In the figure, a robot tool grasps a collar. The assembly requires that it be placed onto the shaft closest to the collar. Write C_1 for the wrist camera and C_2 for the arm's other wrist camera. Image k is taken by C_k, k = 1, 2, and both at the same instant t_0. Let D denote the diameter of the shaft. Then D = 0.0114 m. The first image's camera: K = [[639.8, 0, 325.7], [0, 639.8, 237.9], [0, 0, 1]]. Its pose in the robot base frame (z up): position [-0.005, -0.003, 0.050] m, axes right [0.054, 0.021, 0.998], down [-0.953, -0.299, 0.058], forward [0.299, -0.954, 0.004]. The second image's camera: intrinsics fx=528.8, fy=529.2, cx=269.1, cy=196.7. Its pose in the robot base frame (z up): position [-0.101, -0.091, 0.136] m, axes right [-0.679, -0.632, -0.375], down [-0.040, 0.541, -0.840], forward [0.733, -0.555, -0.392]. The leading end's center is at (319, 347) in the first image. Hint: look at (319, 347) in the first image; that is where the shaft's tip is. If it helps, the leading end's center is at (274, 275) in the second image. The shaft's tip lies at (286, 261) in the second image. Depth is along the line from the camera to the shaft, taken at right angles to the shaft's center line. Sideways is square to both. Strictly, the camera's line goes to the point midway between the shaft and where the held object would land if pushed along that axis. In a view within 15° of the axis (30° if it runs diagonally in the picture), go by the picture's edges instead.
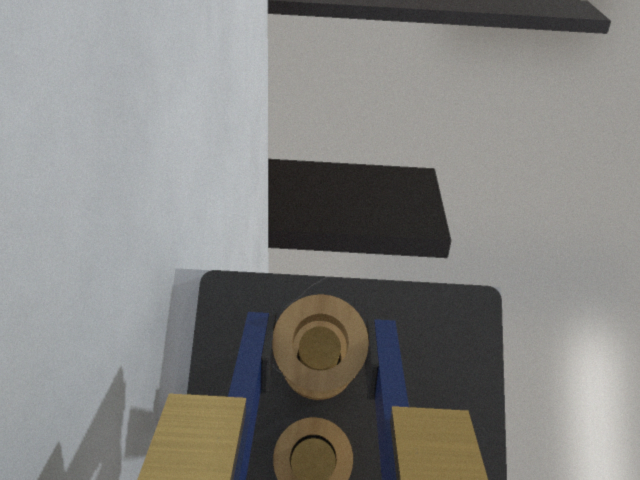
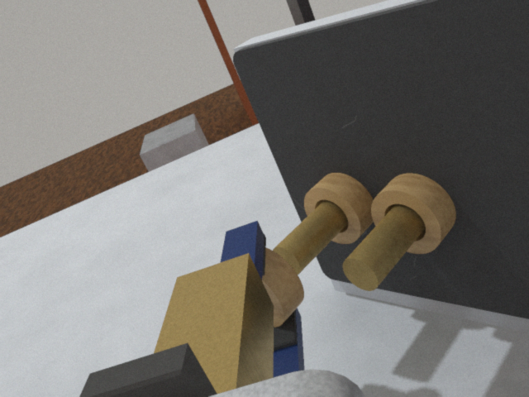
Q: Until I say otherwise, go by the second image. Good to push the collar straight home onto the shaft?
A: Yes. It's lined up and straight, so guide it straight on.
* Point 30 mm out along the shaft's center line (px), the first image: (321, 329)
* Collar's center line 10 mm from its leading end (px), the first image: (320, 341)
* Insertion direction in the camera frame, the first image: [-0.02, 0.30, 0.95]
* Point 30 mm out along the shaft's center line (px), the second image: (221, 325)
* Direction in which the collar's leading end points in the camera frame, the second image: [0.63, -0.54, 0.56]
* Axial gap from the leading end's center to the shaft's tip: 7.0 mm
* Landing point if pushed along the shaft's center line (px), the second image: (288, 261)
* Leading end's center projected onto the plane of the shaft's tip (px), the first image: (319, 350)
